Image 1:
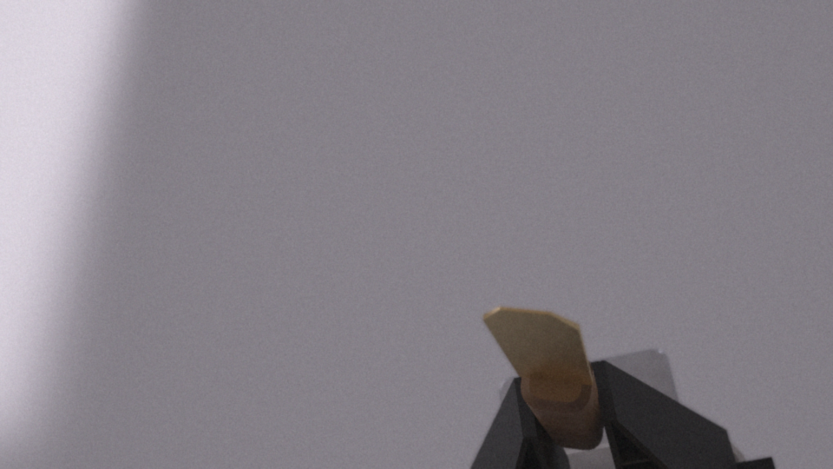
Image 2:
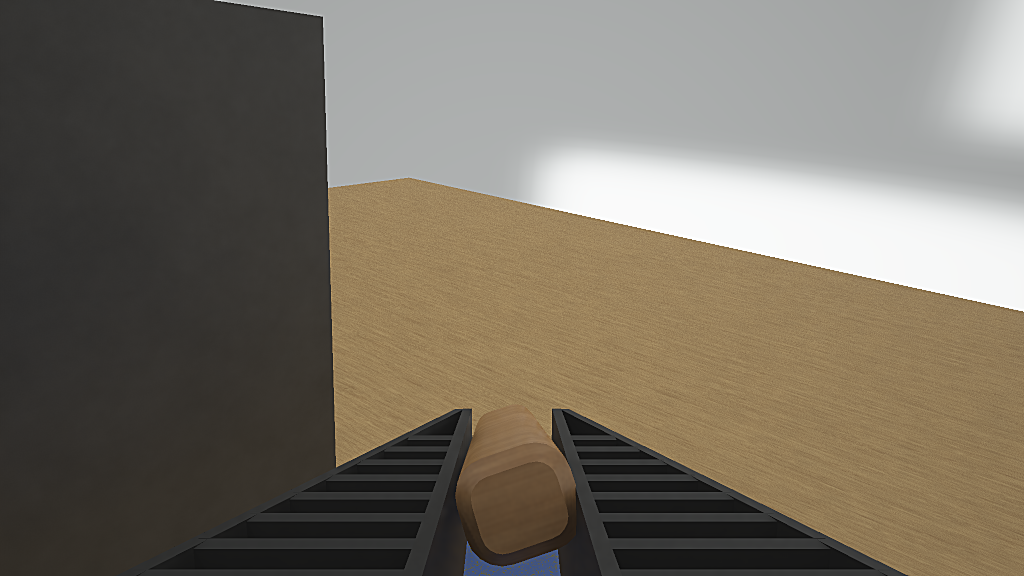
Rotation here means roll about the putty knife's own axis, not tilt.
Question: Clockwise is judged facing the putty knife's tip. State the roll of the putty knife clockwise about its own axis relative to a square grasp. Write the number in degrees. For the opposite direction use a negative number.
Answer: +18
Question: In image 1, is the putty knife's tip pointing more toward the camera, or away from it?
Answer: toward
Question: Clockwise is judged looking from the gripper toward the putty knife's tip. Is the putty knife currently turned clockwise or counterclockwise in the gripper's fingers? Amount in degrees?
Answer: counterclockwise, 18°
